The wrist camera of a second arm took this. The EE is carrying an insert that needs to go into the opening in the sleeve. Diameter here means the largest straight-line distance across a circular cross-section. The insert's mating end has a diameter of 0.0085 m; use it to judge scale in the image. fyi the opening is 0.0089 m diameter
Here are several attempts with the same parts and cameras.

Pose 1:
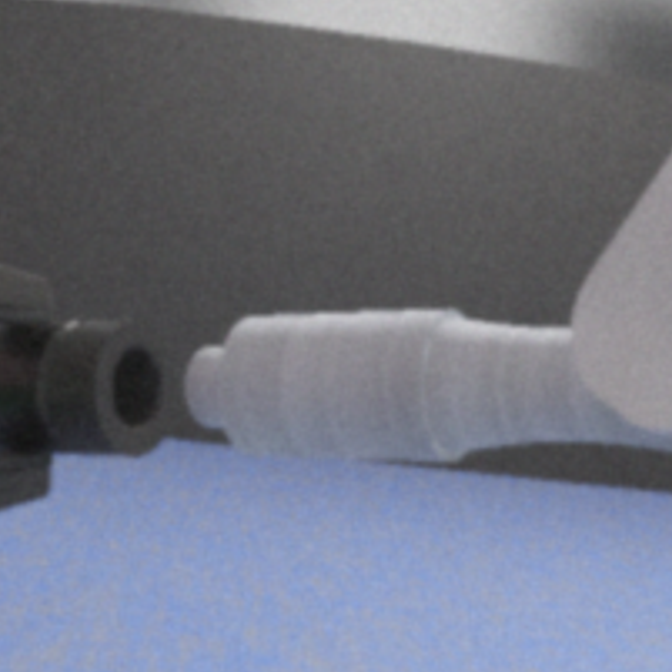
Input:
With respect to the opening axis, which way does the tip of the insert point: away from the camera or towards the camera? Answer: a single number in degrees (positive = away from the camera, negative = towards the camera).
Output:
1

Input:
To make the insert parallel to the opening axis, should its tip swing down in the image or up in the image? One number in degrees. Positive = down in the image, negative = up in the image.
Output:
0

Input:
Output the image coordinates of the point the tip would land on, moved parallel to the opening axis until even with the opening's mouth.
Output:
(126, 387)

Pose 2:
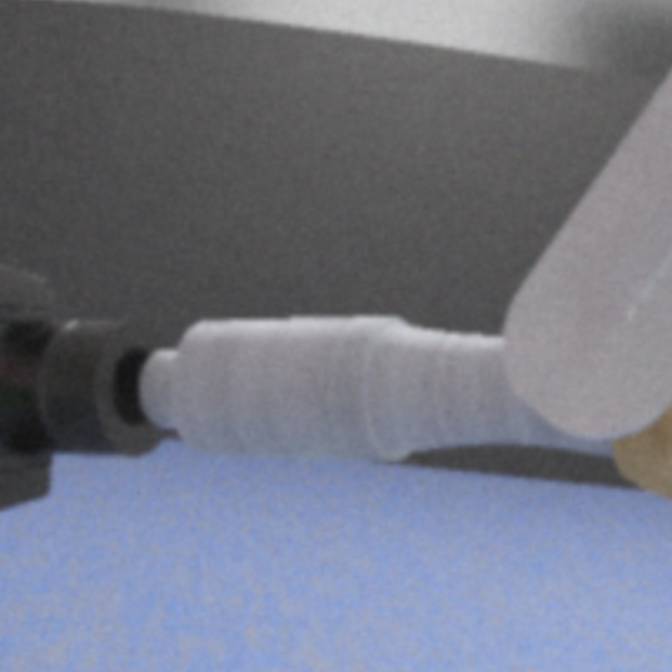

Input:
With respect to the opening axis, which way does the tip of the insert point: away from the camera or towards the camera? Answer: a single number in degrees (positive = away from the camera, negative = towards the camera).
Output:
0

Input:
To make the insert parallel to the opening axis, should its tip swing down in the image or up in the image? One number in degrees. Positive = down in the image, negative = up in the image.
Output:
0

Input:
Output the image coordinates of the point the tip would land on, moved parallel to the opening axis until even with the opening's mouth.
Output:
(137, 388)

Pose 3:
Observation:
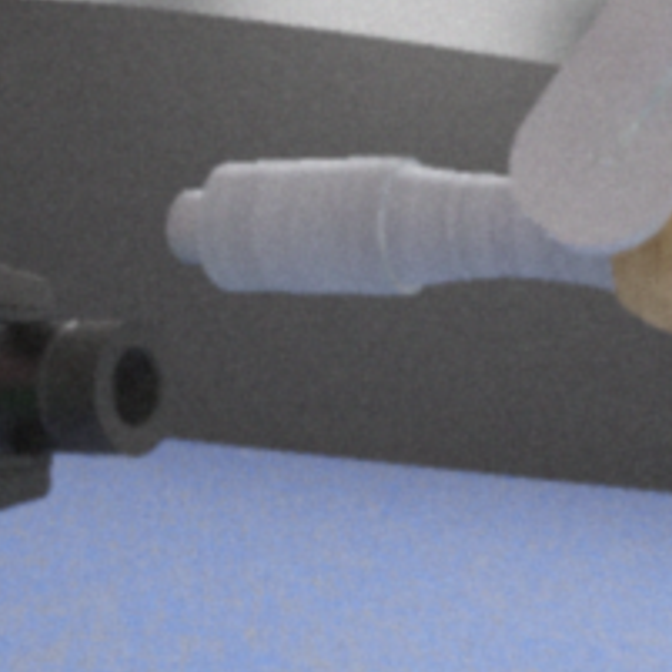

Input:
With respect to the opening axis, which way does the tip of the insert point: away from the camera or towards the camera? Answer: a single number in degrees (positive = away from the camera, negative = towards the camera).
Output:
1

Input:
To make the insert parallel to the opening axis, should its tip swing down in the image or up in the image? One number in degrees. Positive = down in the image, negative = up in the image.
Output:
3

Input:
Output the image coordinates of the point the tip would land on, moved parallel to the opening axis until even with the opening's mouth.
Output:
(172, 229)

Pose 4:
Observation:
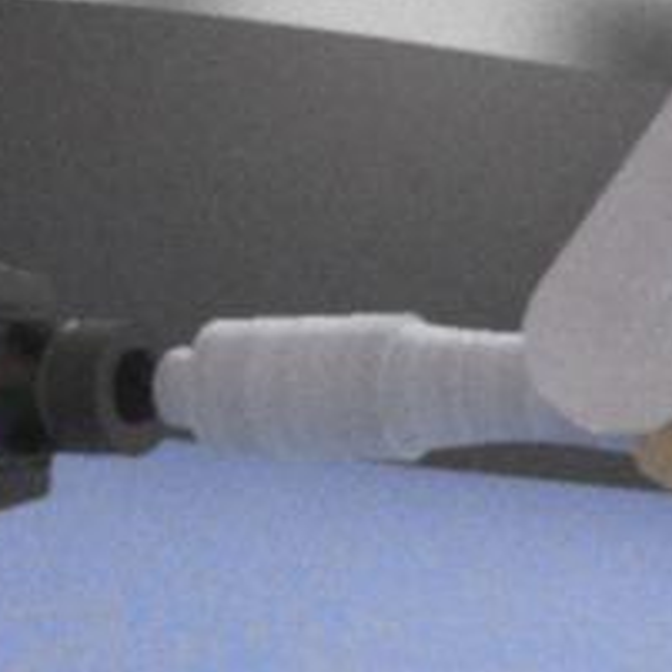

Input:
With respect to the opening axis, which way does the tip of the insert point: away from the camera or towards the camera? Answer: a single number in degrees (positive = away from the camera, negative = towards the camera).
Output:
0

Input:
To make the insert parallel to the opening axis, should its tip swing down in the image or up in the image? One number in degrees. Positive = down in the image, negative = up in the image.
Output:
0

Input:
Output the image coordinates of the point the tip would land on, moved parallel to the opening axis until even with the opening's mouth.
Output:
(137, 388)

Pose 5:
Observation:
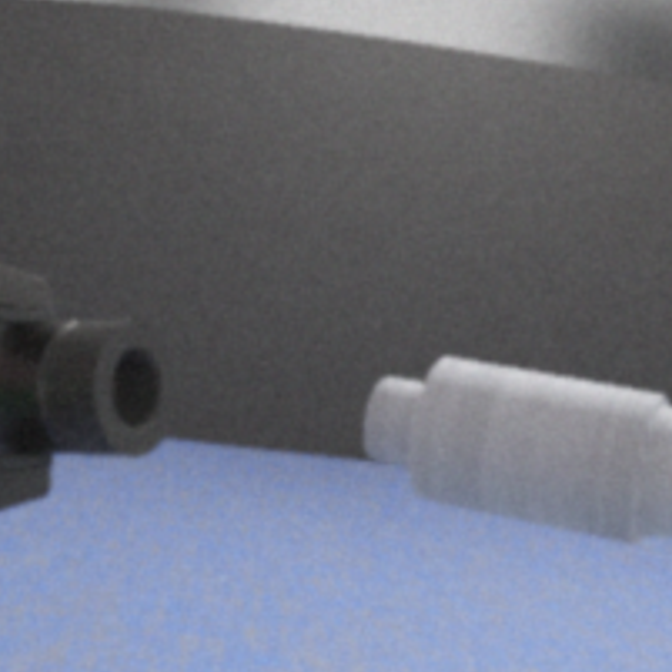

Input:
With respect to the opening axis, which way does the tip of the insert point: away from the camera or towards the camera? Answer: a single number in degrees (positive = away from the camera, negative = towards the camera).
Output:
-4

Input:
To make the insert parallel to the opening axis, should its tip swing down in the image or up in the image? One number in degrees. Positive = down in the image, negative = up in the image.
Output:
10

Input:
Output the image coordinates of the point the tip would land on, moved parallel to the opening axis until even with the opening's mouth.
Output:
(149, 415)

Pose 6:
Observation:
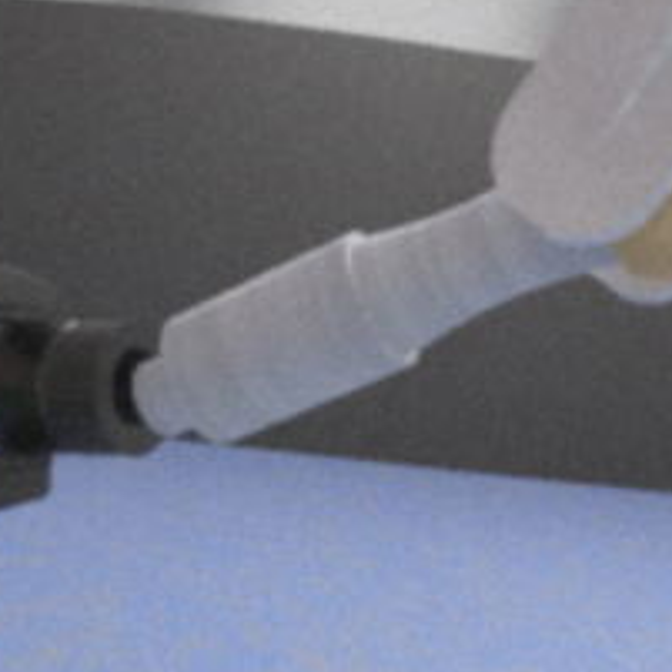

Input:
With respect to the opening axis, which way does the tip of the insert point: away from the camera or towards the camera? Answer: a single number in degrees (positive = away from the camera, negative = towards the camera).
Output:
-5

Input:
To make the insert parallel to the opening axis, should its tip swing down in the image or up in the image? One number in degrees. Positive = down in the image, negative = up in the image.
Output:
-21

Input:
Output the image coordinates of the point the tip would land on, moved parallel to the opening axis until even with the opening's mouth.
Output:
(125, 401)
